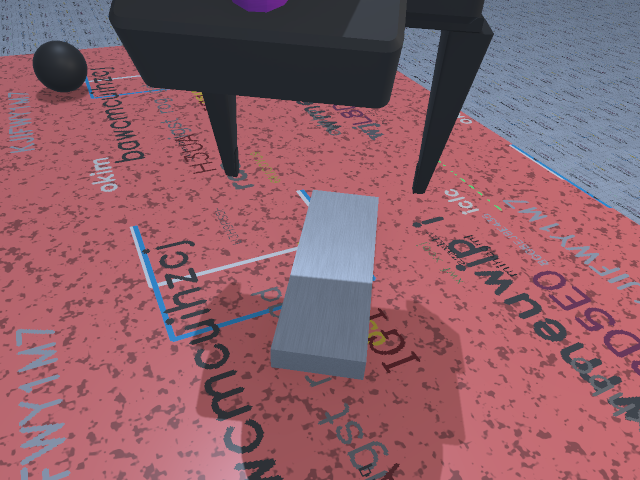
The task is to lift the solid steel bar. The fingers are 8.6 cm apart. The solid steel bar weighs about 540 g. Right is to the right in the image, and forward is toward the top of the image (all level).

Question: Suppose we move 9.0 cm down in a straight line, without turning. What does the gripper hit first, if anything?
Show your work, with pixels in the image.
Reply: Path of the gripper's tip: (324, 182) to (316, 310)
Height above the table: 5.7 cm to -3.3 cm
After 5.8 cm, a finger hits the table at (243, 259).
Answer: The table
